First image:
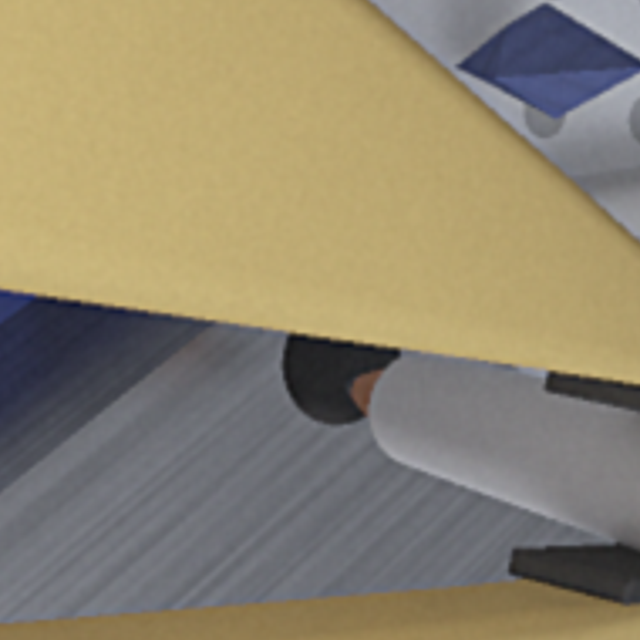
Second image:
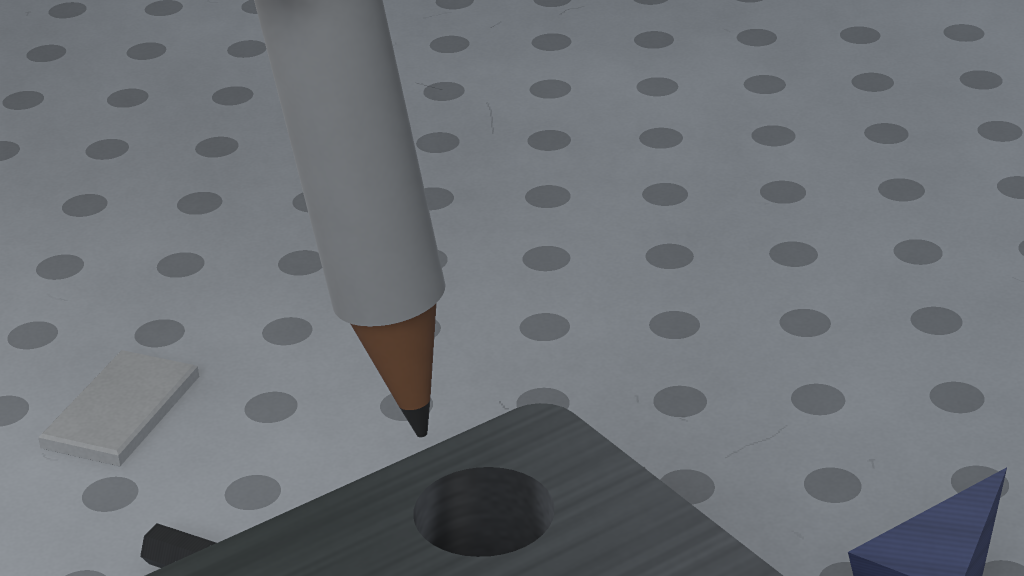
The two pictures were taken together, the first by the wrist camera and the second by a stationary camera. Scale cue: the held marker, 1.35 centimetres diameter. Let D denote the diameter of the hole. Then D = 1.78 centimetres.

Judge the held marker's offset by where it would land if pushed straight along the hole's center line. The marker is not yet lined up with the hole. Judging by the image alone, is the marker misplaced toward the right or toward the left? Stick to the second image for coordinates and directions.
Toward the left

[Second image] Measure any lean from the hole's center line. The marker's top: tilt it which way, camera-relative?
Toward the camera.

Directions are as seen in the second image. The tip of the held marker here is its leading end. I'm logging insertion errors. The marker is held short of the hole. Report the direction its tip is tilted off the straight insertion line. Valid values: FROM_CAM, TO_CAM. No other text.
TO_CAM

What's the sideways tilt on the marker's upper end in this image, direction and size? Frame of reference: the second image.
Left, 8°
